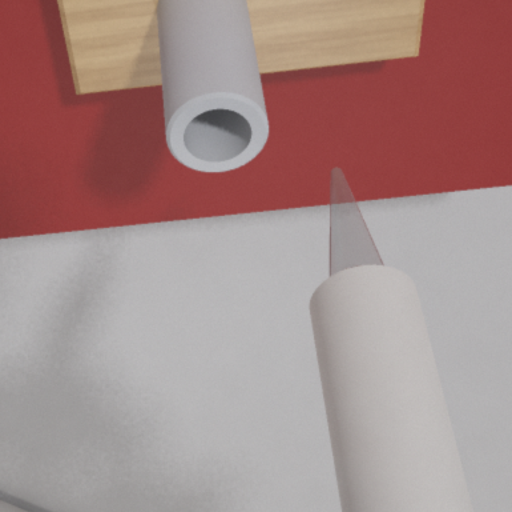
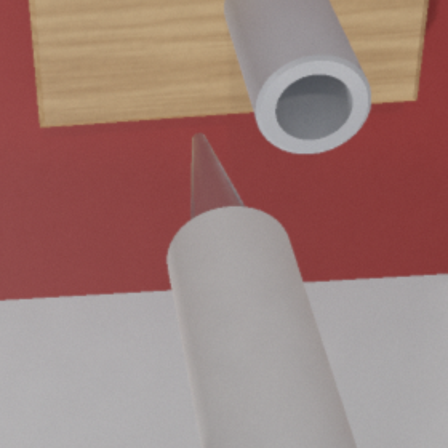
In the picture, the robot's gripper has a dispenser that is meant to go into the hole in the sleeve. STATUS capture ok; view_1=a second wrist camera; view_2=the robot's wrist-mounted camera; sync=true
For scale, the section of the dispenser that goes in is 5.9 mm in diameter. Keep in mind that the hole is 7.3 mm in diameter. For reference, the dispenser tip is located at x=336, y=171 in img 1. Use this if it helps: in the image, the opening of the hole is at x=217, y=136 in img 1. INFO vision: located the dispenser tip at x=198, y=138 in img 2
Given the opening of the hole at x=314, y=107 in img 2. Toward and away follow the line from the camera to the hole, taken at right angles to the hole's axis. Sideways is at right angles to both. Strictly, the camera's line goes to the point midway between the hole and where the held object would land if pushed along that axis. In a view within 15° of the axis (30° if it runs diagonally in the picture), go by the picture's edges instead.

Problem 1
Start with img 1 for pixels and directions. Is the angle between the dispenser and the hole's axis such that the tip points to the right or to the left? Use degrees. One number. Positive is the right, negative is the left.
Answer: 0.9

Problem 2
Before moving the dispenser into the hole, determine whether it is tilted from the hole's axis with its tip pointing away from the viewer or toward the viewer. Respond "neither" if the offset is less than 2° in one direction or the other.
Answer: neither

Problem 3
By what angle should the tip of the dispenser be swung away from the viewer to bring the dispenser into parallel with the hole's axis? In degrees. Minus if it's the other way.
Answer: -1.0
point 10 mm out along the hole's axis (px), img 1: x=225, y=201
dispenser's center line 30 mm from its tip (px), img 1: x=385, y=412
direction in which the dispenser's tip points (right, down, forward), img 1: [-0.02, -0.76, 0.65]
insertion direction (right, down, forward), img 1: [-0.04, -0.77, 0.64]
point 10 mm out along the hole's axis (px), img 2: x=335, y=163
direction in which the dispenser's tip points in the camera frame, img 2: [0.02, -0.58, 0.81]
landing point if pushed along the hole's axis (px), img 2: x=191, y=105
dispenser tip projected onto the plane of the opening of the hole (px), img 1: x=327, y=133

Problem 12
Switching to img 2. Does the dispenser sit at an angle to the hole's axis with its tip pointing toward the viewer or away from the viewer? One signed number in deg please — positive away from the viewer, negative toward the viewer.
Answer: -1.1
